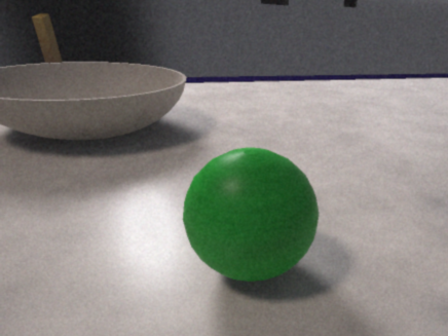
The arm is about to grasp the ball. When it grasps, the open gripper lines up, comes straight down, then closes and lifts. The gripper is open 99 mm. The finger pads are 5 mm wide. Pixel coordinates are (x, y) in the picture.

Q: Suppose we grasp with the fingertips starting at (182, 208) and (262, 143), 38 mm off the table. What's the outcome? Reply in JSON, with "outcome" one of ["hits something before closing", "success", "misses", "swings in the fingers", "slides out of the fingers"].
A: {"outcome": "hits something before closing"}
